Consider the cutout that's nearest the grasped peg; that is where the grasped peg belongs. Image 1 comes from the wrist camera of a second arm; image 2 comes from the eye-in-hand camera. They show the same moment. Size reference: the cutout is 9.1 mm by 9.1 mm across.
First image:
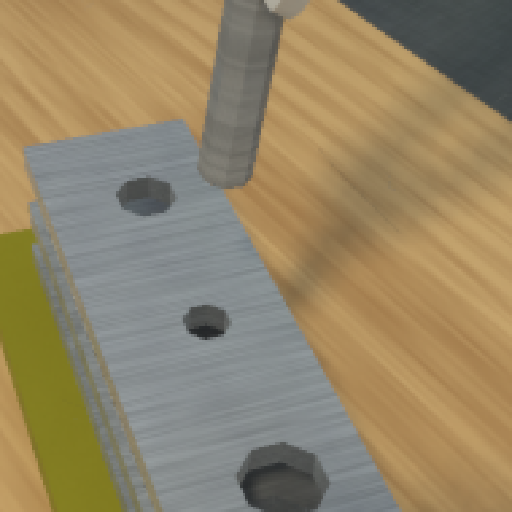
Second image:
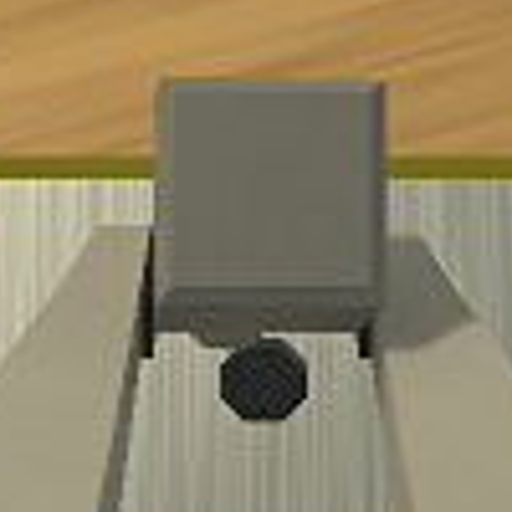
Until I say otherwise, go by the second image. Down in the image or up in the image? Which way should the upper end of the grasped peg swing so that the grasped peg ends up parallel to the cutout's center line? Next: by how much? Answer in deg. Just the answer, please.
7° up
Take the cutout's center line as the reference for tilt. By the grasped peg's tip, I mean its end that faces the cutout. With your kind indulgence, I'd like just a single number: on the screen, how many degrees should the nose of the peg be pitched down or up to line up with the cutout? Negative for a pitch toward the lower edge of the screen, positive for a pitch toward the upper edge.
-7°
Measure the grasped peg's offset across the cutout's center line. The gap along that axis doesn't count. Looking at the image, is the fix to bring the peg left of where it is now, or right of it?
The fix is to bring it right.
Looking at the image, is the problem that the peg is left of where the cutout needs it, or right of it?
It's left of it.
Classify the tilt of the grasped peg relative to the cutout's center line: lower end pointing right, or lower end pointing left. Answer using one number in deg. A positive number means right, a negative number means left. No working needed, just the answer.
-3
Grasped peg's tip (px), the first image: (224,175)
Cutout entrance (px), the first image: (206,321)
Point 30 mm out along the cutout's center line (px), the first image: (213,205)
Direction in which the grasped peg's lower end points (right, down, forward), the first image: [-0.14, 0.74, 0.66]
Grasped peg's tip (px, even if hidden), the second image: (225,299)
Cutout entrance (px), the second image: (264,380)
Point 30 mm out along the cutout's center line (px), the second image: (265,320)
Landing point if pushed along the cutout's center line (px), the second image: (230,381)
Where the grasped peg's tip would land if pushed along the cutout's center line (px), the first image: (213,333)
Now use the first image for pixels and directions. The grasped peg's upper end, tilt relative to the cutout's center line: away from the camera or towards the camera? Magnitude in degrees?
6° away
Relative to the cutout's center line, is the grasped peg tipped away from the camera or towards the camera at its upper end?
Away
